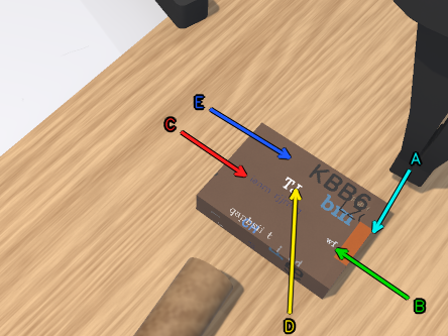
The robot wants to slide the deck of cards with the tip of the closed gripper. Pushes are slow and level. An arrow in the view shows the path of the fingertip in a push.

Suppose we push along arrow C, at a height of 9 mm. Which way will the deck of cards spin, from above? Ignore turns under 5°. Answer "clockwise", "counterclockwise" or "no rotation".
no rotation
